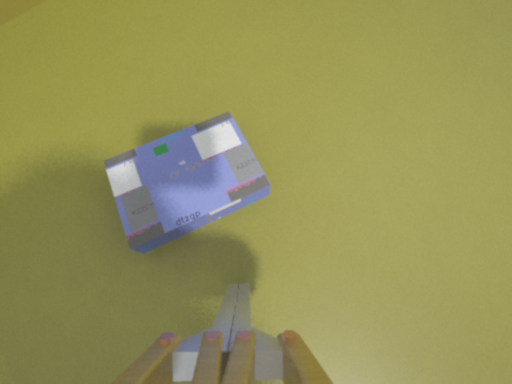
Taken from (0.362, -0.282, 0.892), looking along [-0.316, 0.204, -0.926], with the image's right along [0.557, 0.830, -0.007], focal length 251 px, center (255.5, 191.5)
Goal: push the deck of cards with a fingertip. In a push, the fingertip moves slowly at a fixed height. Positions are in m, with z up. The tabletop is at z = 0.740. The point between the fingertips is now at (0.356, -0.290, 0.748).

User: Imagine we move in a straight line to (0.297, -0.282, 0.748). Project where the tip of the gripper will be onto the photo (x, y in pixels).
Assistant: (199, 198)

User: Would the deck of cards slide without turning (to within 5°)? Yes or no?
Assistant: Yes

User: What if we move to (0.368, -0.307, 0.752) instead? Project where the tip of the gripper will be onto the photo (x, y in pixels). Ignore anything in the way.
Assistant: (222, 336)

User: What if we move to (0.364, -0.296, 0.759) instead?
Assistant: (237, 316)
